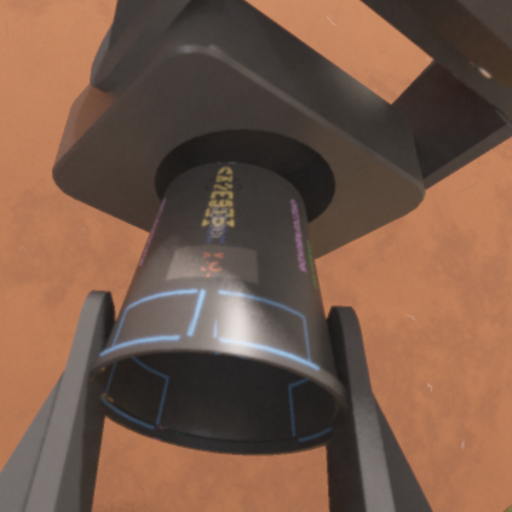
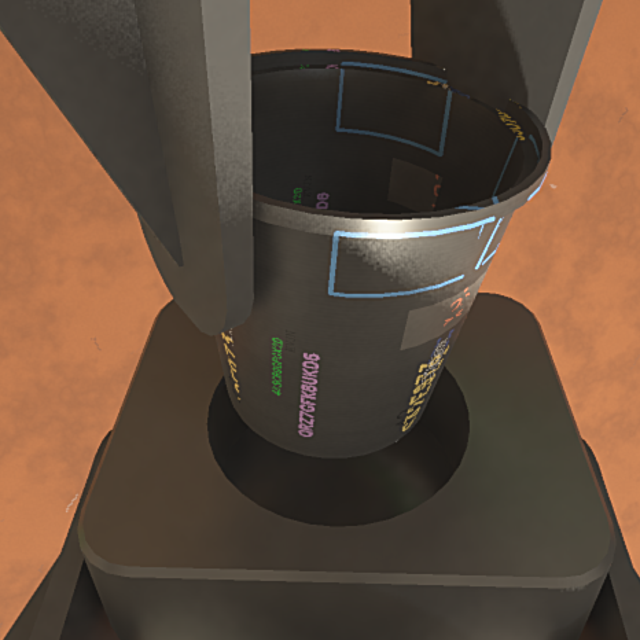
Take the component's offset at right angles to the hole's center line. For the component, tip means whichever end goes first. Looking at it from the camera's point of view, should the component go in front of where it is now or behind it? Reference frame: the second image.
front
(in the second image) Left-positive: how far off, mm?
1 mm
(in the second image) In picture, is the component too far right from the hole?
No
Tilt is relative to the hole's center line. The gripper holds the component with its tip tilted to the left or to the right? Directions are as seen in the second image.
The tip is tilted to the left.
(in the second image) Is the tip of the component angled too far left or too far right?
Too far left
